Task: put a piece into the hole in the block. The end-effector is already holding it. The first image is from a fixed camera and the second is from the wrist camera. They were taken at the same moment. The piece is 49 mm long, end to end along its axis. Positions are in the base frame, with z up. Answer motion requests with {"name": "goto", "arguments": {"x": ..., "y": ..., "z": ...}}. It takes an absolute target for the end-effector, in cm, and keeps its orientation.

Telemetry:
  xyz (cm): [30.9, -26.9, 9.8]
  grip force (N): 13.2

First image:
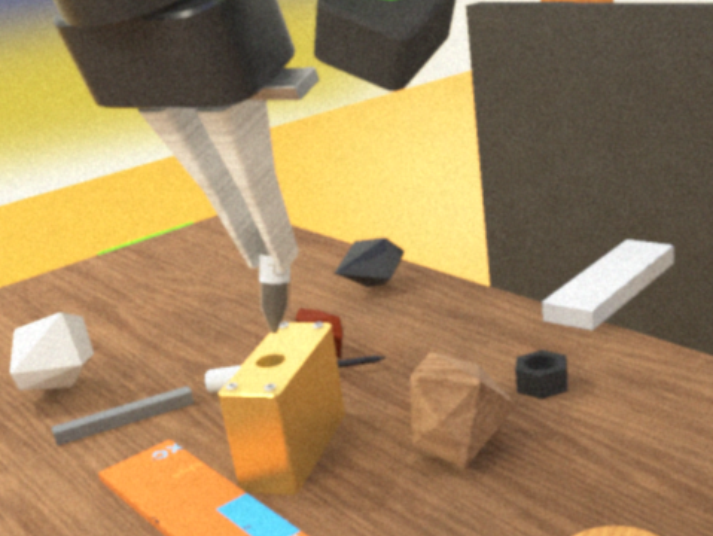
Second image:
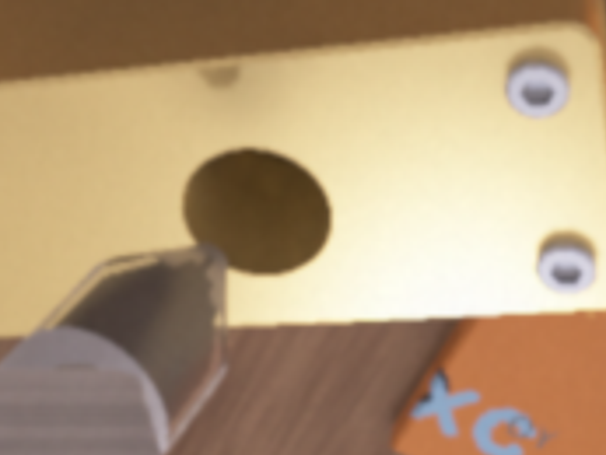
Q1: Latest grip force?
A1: 13.2 N

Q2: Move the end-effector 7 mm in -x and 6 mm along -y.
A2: {"name": "goto", "arguments": {"x": 30.2, "y": -27.5, "z": 9.8}}
